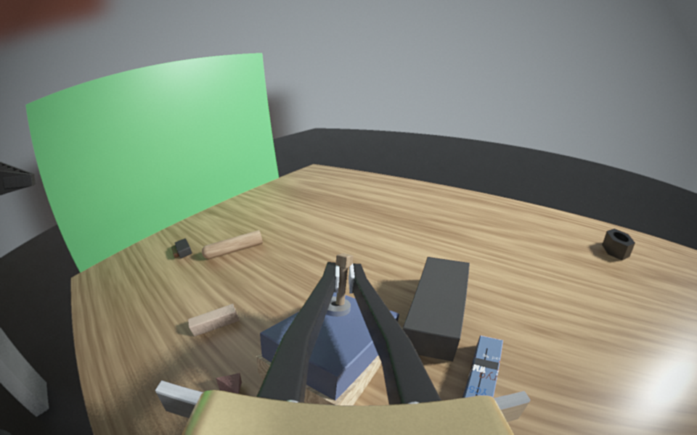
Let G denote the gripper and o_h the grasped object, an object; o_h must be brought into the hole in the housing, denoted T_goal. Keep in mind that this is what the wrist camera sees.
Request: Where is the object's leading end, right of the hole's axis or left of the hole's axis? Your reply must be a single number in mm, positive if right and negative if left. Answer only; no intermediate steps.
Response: 3.0

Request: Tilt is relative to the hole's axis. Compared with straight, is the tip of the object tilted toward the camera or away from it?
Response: The tip is tilted 6° toward the camera.

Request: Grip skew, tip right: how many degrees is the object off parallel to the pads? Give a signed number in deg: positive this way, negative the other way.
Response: -2
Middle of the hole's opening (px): x=335, y=303
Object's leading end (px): x=340, y=303
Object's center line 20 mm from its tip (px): x=342, y=276
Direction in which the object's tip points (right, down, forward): [-0.10, 0.99, 0.09]

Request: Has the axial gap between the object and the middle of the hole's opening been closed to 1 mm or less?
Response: Yes
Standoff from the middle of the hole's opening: 0.5 mm
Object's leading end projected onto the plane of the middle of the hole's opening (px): x=339, y=304
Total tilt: 6 deg
